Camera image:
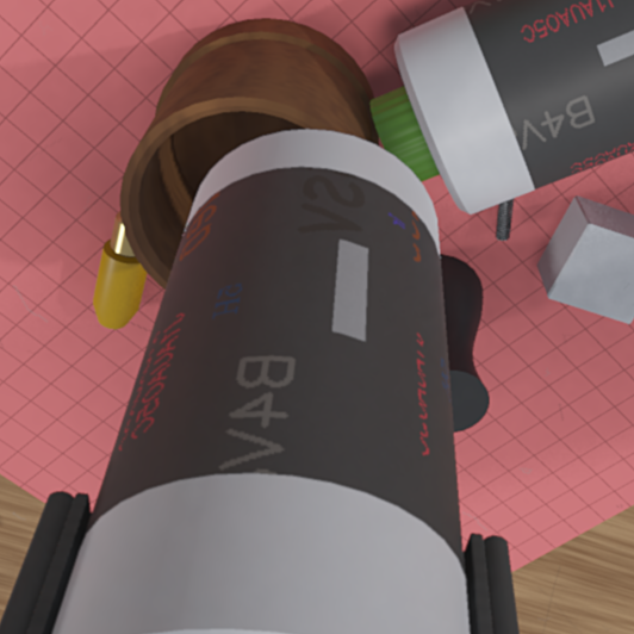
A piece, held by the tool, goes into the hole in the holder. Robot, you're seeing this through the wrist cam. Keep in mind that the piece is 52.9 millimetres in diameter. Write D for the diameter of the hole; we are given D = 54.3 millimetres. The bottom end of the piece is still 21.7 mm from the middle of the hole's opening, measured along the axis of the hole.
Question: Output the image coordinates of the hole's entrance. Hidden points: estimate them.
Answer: [247, 217]
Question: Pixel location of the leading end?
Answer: [315, 230]
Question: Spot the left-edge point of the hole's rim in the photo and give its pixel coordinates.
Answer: [137, 198]
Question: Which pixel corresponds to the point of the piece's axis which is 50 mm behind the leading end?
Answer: [293, 412]
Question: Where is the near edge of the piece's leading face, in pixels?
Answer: [335, 135]
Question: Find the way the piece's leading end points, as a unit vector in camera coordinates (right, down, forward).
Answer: [0.04, -0.60, 0.80]
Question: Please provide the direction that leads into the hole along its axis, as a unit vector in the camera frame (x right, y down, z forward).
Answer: [0.01, -0.48, 0.88]
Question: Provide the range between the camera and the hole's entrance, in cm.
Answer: 20.2 cm
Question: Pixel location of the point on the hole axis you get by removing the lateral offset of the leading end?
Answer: [236, 264]
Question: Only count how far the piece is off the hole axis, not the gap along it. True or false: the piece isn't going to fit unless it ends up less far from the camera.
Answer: False
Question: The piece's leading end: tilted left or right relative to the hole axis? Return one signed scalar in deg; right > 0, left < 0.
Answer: 0.0
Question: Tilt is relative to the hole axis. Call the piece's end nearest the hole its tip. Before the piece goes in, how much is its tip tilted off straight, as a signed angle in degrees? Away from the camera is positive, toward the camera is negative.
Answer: -8.4°
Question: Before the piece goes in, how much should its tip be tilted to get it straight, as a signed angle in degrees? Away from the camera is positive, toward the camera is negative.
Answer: +8.4°
